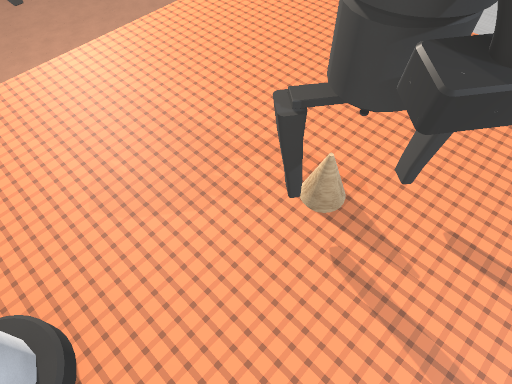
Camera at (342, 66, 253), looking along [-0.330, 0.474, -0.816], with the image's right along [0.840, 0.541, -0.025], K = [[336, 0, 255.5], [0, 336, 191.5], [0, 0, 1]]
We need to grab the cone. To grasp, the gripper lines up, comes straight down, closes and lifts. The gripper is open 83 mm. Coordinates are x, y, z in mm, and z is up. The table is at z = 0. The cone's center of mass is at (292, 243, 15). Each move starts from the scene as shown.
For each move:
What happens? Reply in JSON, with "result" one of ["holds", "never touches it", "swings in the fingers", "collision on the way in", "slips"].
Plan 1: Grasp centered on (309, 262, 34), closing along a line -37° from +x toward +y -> {"result": "never touches it"}
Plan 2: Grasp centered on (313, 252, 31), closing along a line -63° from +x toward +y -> {"result": "never touches it"}
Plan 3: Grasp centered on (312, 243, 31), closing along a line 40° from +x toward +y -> {"result": "slips"}
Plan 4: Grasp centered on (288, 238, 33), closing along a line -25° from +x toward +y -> {"result": "holds"}
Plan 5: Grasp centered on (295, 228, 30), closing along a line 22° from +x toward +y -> {"result": "slips"}
